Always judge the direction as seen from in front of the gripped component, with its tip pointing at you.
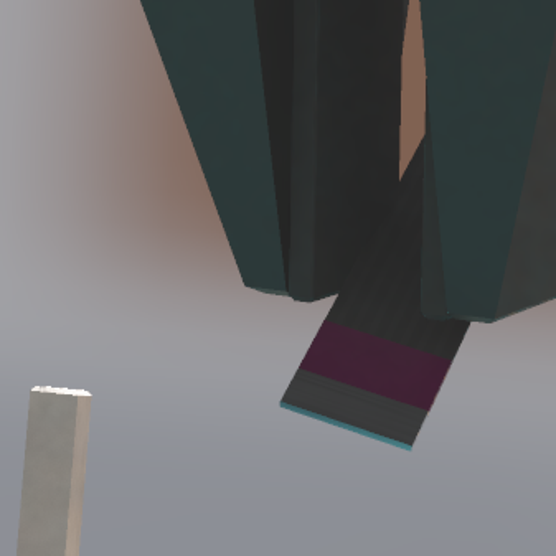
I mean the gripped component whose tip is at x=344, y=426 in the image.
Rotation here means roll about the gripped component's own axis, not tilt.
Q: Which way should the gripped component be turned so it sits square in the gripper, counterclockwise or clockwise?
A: counterclockwise
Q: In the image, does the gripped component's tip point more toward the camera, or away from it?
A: toward
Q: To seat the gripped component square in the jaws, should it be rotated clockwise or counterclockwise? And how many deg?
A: counterclockwise, 18°
